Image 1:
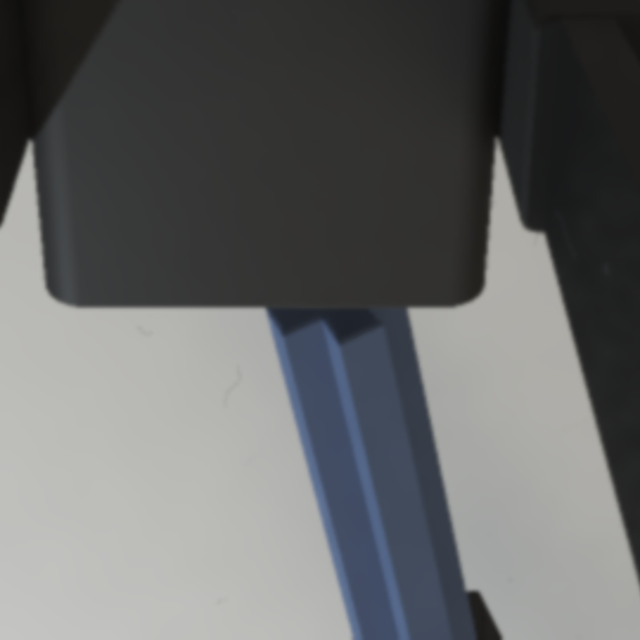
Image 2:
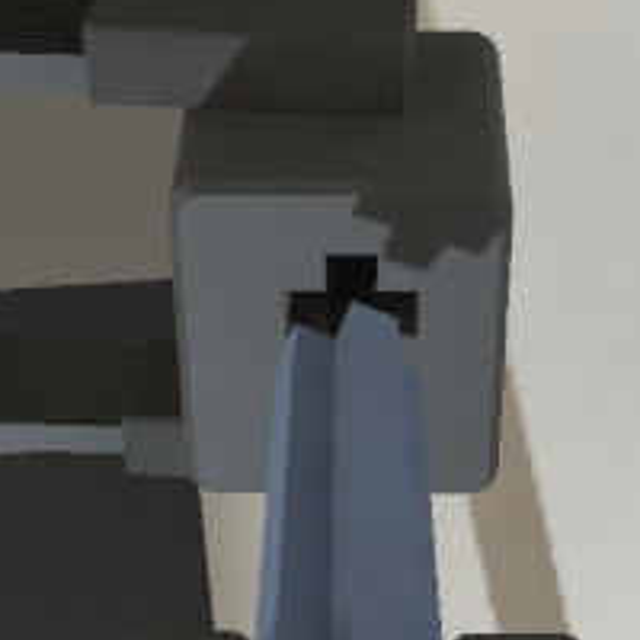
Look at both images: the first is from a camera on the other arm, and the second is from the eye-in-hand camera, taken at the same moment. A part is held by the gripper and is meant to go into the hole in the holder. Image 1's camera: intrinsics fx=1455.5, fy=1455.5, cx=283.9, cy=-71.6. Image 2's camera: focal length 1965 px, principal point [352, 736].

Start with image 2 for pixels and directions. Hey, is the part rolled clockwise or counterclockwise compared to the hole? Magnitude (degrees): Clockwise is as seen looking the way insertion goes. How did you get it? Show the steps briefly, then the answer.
Across its leading end, its midline runs from [289, 345] to [407, 391]
Matched to the hole, that would run from [284, 368] to [413, 368]
So it's rolled about 23° clockwise
Answer: Clockwise, 23°

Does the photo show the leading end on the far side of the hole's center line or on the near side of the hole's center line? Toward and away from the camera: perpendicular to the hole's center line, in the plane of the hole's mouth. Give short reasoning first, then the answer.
Image 2: leading end at [348, 368], hole at [351, 314]
Image 1: leading end at [333, 293], hole at [314, 187]
Let g be the gap along the axis, d the offset away from image 2's camera, and s the offset to the right in image 2
s ≈ -0.2 mm
In image 2 it looks 6.1 mm out along the axis: 0.52 g + 0.85 d = 6.1
In image 1 it looks 12.3 mm out along the axis: 0.8 g + 0.03 d - 0.6 s = 12.3
Solving: g = 15.3 mm, d = -2.2 mm
Answer: Near side

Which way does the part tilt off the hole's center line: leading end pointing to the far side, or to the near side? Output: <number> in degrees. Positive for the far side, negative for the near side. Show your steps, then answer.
If it were straight, the part would be seen about 33° from end-on
It's seen about 22° from end-on
Its tail end leans 33 - 22 = 11° to the near side, so its leading end points to the far side
Answer: +11
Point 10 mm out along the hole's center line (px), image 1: [314, 257]
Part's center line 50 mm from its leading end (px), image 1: [400, 576]
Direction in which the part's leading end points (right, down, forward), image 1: [-0.19, -0.87, -0.45]
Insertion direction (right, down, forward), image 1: [0.00, -0.89, -0.45]
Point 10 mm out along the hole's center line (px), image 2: [350, 359]
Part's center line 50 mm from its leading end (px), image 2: [348, 572]
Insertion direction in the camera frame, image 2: [0.01, -0.69, 0.72]
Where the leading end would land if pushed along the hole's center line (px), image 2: [350, 297]
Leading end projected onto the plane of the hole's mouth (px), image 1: [335, 187]

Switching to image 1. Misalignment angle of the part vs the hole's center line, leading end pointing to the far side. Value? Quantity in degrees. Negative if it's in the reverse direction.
-1
